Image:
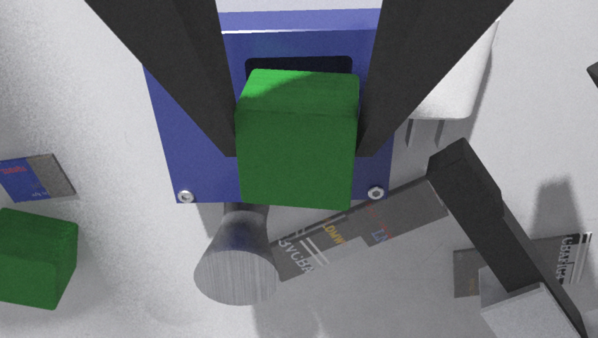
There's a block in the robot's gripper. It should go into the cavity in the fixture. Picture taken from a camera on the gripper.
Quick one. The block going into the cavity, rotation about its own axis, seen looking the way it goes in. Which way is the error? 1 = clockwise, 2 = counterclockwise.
1
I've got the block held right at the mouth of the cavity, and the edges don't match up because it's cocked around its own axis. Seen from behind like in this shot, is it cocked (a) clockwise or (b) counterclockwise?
a
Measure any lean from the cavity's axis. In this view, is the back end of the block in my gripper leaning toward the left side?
Yes
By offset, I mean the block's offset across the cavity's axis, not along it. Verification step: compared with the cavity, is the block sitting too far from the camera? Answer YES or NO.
YES
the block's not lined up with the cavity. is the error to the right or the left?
to the right
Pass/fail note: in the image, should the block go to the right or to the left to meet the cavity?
To the left
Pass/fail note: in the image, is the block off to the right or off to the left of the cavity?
Off to the right
